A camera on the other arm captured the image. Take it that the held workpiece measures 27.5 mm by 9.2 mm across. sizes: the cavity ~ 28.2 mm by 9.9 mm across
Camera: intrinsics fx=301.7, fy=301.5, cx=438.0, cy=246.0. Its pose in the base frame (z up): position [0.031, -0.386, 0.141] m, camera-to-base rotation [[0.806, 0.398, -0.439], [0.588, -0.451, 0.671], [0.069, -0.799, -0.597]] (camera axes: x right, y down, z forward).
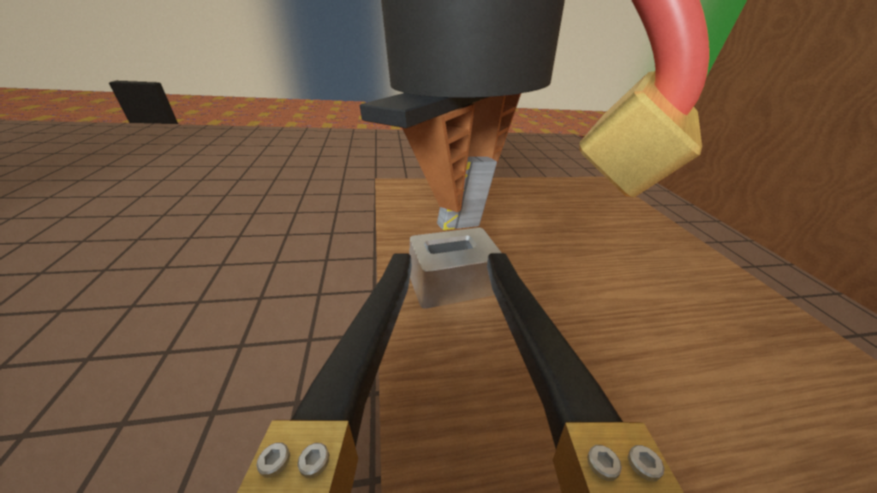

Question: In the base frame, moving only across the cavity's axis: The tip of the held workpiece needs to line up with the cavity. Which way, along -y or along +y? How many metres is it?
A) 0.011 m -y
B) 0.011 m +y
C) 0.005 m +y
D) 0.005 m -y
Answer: A

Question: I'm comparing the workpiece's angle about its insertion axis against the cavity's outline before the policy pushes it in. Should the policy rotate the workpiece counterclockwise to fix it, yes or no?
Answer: No.

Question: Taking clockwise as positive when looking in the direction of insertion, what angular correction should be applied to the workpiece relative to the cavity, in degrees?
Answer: 8.8°

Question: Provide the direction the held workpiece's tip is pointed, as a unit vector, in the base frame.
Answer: [-0.05, -0.10, -0.99]

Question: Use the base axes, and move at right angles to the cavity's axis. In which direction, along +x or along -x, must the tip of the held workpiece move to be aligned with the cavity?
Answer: +x

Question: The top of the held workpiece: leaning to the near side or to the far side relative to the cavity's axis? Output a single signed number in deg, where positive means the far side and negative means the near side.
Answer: 3.9

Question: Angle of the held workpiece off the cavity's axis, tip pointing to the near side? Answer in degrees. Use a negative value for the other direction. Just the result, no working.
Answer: 3.9

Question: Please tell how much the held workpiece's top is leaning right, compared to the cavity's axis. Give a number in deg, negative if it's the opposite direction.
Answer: 5.3

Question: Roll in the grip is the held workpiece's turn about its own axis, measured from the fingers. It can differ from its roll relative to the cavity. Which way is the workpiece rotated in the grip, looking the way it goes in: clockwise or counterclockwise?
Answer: clockwise

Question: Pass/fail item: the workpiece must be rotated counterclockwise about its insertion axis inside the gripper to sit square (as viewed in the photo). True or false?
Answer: True

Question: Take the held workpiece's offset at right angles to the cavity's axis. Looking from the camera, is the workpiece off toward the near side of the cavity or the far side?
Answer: Far side

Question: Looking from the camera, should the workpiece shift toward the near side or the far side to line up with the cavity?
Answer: Near side

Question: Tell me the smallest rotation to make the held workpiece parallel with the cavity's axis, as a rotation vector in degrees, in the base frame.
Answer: [6, -3, 0]

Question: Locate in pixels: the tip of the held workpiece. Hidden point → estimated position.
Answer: [458, 224]

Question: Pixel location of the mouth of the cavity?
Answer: [450, 244]

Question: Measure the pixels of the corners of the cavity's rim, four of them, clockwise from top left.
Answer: [426, 242], [468, 237], [474, 246], [431, 252]

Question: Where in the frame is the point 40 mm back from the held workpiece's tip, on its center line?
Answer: [473, 162]

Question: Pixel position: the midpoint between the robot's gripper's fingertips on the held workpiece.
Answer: [465, 196]

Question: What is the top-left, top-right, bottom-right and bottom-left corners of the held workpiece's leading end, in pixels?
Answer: [436, 222], [472, 218], [480, 225], [442, 230]

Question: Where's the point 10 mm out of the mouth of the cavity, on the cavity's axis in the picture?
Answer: [452, 231]

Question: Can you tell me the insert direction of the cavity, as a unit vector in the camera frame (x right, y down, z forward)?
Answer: [-0.07, 0.80, 0.60]

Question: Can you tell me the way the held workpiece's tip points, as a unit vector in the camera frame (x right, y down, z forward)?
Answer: [-0.17, 0.82, 0.54]

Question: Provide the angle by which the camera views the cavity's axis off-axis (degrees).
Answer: 53.9 deg

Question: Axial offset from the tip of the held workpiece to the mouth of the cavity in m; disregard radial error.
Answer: 0.008 m

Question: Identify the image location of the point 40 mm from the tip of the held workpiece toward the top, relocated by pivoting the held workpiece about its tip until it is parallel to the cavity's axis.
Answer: [466, 163]

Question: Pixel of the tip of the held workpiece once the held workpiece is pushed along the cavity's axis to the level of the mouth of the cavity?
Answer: [457, 235]
